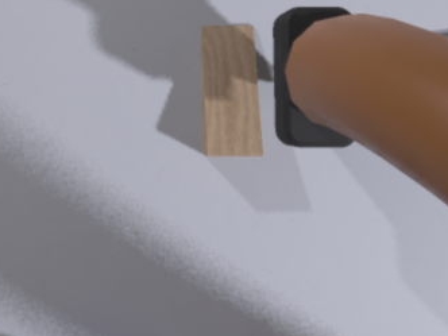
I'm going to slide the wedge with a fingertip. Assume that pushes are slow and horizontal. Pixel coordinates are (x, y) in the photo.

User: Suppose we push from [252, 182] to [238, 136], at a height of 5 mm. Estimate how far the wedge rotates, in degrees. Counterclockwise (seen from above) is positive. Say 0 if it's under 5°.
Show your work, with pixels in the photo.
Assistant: In the photo, it goes mostly up.
The center of mass is at [230, 107].
The push's line passes through the center of mass.
Pushing up, through the center of mass, slides it with almost no turn.
Answer: 0
